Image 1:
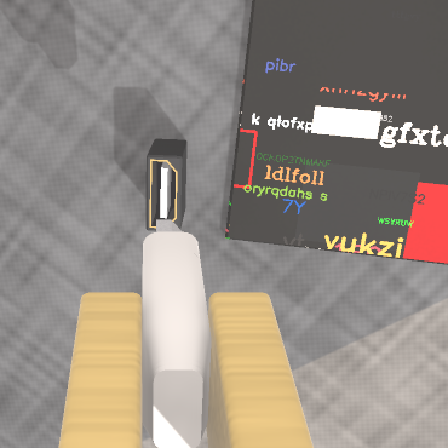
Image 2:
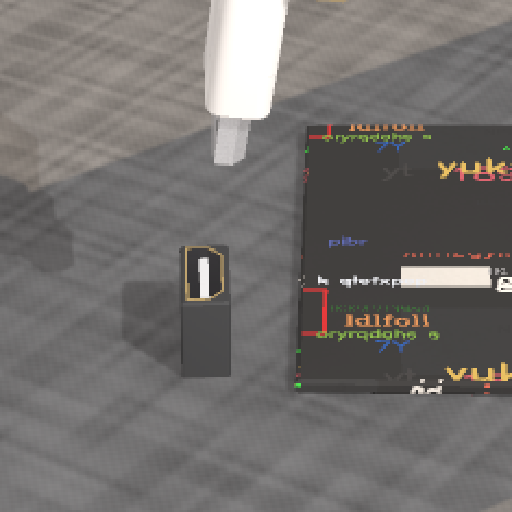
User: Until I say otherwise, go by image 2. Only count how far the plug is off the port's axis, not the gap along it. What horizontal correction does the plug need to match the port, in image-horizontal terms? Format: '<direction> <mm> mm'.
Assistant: left 4 mm
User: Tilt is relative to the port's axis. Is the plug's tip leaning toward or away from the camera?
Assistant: It's leaning away from the camera.
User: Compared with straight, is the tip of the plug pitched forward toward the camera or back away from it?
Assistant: The tip is pitched back away from the camera.
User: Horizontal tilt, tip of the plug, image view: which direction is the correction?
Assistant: Right
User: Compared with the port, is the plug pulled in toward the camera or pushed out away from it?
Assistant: Pulled in
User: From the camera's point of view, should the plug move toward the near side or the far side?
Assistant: Toward the far side.
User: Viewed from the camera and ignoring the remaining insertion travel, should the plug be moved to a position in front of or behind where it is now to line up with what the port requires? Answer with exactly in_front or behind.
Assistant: behind
